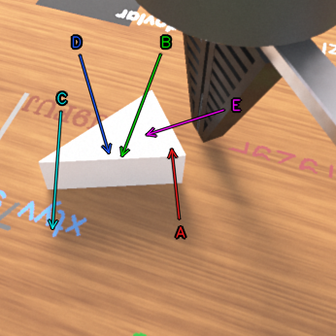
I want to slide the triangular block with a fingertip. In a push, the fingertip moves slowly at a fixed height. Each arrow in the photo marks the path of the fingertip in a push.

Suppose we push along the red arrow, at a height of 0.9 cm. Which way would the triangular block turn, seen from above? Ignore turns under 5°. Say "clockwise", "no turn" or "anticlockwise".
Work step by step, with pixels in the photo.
The push goes from (179, 218) to (171, 149).
In the photo, it goes mostly up.
The center of mass is at (127, 149).
The push's line passes right of the center of mass.
Pushing up, right of the center of mass, turns it counterclockwise.
Answer: anticlockwise
